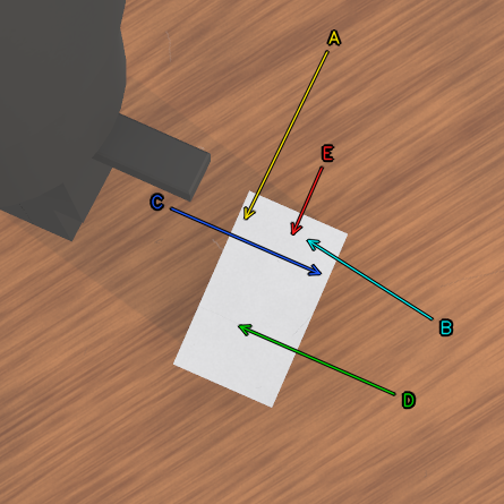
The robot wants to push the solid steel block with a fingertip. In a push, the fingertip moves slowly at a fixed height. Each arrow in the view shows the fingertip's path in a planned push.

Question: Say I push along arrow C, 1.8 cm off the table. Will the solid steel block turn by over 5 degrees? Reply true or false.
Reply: true
